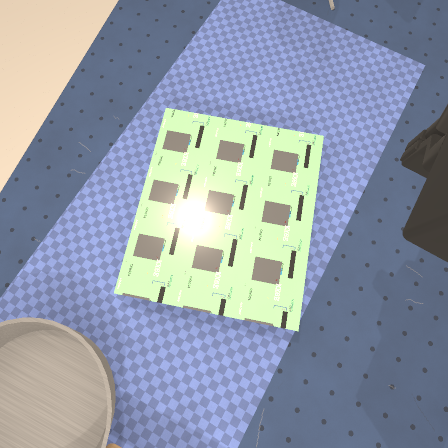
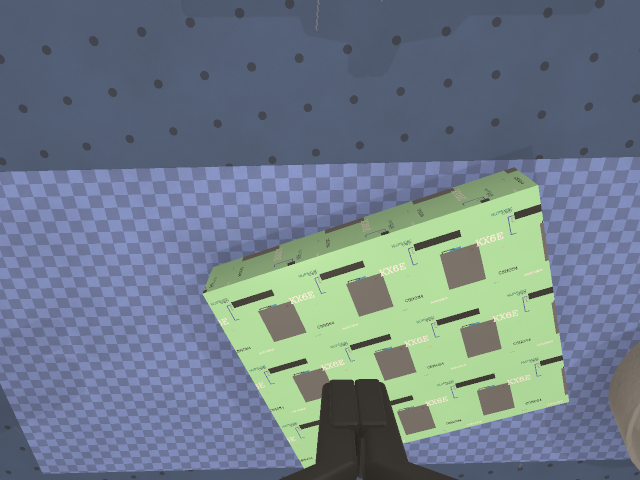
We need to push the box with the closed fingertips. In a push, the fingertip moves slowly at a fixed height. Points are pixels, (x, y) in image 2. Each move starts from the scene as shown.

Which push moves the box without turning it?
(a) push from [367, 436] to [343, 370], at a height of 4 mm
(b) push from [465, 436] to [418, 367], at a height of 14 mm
(b)

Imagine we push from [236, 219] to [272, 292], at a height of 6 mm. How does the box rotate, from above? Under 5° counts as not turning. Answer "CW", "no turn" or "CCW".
CCW

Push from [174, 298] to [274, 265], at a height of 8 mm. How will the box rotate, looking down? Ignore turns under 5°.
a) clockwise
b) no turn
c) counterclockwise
a

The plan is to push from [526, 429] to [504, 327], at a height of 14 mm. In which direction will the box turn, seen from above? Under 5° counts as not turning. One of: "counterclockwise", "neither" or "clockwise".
counterclockwise

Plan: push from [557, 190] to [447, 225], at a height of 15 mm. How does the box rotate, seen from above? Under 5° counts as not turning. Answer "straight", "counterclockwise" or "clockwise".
counterclockwise

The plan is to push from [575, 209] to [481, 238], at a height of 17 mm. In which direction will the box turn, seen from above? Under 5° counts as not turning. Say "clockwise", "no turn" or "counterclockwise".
counterclockwise

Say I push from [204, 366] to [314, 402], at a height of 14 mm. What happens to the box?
It slides, and turns counterclockwise by about 15° (seen from above).

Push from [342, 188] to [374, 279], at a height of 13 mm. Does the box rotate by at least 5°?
No

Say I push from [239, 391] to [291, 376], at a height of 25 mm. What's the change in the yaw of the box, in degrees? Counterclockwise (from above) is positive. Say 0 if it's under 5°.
0

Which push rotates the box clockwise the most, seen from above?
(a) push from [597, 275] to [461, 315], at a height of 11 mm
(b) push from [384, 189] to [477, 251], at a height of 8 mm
(b)

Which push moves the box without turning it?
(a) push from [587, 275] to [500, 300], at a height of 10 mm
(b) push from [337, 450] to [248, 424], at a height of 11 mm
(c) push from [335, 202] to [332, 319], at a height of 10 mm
(a)
